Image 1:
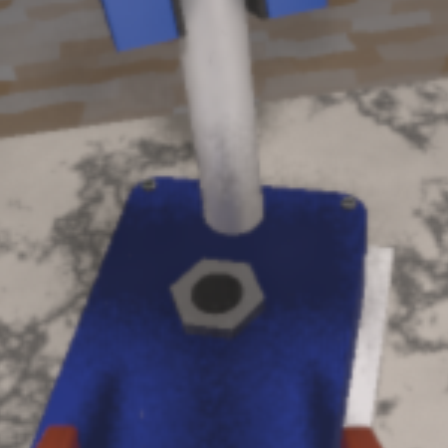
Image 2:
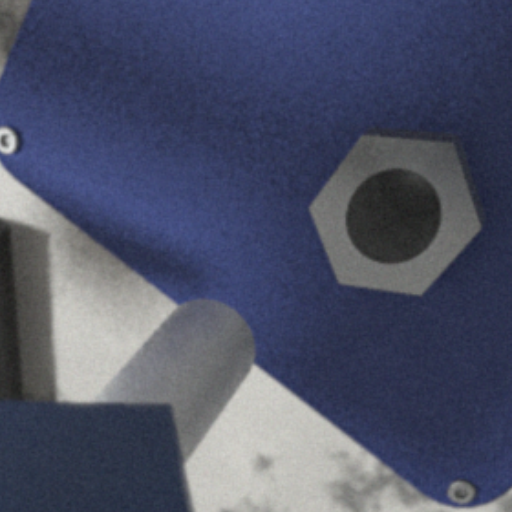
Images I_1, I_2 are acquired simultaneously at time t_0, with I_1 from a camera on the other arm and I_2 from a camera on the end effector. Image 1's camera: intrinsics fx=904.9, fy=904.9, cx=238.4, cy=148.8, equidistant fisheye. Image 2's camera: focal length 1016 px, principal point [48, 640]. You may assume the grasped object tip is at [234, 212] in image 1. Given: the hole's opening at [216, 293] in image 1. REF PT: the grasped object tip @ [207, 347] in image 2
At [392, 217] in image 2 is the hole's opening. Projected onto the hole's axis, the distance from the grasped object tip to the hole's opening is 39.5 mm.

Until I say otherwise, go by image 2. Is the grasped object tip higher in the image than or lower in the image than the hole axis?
Lower
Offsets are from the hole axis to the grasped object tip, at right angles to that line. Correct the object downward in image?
No
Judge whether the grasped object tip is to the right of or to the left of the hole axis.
Left
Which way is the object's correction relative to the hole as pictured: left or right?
Right
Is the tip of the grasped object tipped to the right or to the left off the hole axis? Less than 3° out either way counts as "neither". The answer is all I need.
neither
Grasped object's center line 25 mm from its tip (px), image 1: [222, 117]
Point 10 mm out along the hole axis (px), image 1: [212, 266]
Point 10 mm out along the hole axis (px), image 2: [376, 243]
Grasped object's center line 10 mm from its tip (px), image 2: [177, 384]
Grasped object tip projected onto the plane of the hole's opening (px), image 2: [297, 232]
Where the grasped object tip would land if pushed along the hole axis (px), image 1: [248, 328]
